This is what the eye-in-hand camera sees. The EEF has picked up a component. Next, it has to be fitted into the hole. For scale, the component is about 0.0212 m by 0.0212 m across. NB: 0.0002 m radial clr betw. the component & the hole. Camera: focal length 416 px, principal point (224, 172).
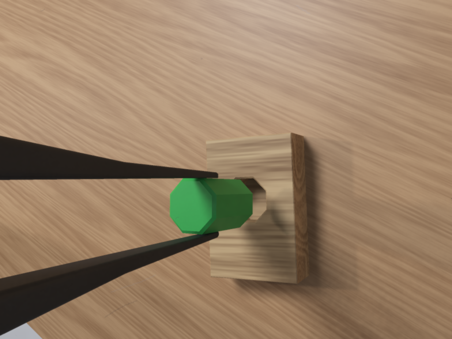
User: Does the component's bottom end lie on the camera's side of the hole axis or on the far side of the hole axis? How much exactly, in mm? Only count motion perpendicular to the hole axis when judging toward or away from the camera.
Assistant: 2.0 mm to the camera's side

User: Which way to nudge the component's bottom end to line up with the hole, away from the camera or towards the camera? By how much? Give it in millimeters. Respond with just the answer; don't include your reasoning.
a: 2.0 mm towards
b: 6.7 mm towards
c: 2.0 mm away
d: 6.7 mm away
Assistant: c

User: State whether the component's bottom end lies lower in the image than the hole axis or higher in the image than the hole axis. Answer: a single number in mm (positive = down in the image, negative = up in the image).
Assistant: 0.5

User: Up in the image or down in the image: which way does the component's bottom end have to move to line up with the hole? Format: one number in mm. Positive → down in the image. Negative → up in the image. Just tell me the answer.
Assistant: -0.5
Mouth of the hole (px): (245, 200)
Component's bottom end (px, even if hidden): (232, 203)
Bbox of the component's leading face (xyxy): [214, 182, 251, 224]
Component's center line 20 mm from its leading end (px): (209, 204)
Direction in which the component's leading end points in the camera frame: [0.49, 0.03, 0.87]
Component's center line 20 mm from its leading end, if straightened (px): (210, 206)
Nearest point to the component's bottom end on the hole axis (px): (228, 202)
